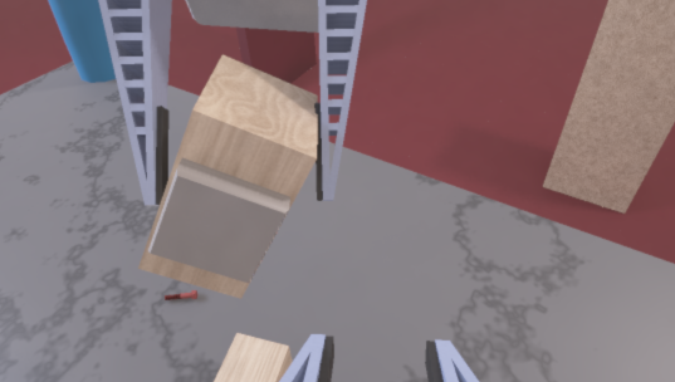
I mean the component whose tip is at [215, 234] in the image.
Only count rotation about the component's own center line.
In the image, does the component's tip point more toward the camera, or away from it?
Toward
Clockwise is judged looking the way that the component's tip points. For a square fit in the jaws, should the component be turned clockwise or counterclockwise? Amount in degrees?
Clockwise, 26 degrees
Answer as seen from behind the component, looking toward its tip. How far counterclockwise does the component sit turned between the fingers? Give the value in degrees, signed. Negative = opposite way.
26
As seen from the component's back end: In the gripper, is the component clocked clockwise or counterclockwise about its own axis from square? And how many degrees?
Counterclockwise, 26 degrees
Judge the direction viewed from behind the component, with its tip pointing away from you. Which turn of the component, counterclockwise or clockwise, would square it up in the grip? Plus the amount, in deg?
Clockwise, 26 degrees
